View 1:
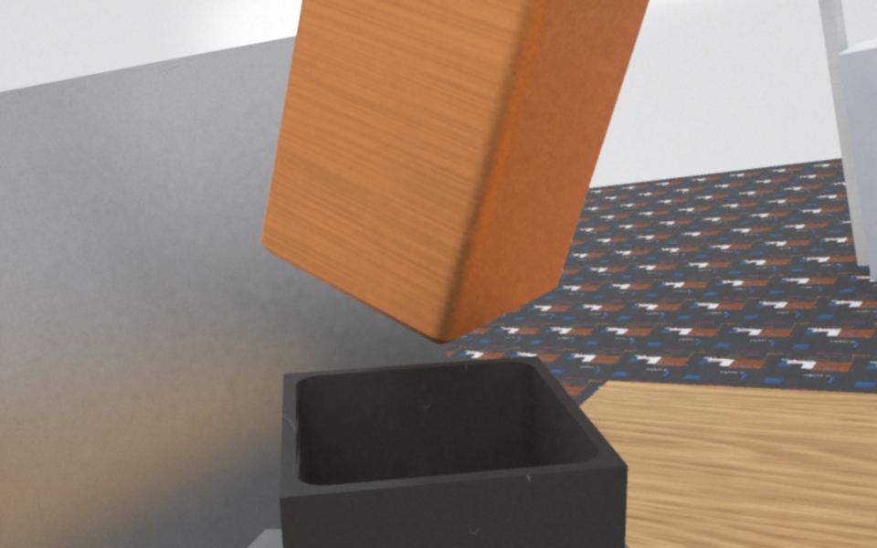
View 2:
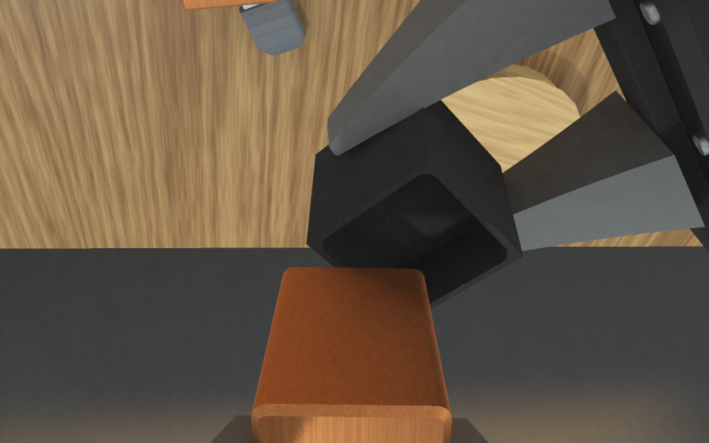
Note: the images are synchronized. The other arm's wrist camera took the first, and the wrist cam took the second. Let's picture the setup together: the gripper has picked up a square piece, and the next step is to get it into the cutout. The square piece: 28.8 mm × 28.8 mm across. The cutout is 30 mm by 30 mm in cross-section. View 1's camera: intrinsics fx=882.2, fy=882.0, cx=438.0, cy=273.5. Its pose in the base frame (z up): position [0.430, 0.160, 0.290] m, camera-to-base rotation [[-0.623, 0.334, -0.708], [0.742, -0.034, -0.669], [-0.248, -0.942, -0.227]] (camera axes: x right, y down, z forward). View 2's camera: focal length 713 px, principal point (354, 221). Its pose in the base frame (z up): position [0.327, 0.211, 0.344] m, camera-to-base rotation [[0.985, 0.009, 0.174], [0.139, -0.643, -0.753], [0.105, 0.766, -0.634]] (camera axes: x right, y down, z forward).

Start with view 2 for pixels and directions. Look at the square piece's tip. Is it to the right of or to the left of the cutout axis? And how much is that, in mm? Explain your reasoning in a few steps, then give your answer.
Leading end at (352, 327), cutout at (415, 250)
Gap along the axis ≈ 12.2 mm
Pushed straight in, it lands at (353, 286)
Its miss has a component of 62.4 px to the left
Scale that way ≈ 4.57 px/mm
Offset = 62.4 / 4.57 = 13.7 mm
=> 13.7 mm left
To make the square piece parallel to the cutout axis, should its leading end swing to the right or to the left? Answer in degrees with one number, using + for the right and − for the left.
+1
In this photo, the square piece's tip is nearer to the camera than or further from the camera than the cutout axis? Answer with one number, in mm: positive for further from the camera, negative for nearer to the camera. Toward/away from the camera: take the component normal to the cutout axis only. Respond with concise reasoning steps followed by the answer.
View 2: leading end at (352, 327), cutout at (415, 250)
View 1: leading end at (413, 271), cutout at (432, 413)
Let g be the gap along the axis, d the offset away from view 2's camera, and s the offset to the right in view 2
s ≈ -13.7 mm
In view 2 it looks 15.3 mm out along the axis: 0.66 g + 0.75 d + 0.05 s = 15.3
In view 1 it looks -2.0 mm across the axis (right is positive): -0.86 d - 0.51 s = -2.0
Solving: g = 12.3 mm, d = 10.5 mm
=> +10.5
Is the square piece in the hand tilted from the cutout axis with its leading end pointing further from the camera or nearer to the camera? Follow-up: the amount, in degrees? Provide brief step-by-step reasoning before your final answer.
If it were straight, the square piece would be seen about 47° from end-on
It's seen about 30° from end-on
Its back end leans 47 - 30 = 17° nearer to the camera, so its leading end points further from the camera
=> 17° further
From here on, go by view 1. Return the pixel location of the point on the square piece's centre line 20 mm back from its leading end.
(450, 120)
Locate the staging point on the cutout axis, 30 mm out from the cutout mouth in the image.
(426, 142)
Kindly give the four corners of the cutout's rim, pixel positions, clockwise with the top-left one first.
(295, 376), (528, 360), (607, 460), (296, 488)
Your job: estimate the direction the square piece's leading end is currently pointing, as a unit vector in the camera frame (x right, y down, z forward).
[-0.23, 0.89, 0.39]
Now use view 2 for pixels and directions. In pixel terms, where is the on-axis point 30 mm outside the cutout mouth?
(423, 359)
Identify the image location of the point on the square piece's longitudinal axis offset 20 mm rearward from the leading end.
(352, 381)
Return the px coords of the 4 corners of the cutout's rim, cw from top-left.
(316, 244), (427, 168), (513, 255), (404, 318)
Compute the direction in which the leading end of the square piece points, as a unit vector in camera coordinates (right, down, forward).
[0.00, -0.36, 0.93]
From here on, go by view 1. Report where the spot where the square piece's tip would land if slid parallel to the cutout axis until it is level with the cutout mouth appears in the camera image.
(415, 362)
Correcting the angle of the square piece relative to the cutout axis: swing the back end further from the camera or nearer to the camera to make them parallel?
Further
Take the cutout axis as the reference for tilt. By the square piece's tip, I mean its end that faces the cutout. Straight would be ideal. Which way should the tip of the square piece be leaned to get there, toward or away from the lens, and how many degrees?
Toward the lens, 11°
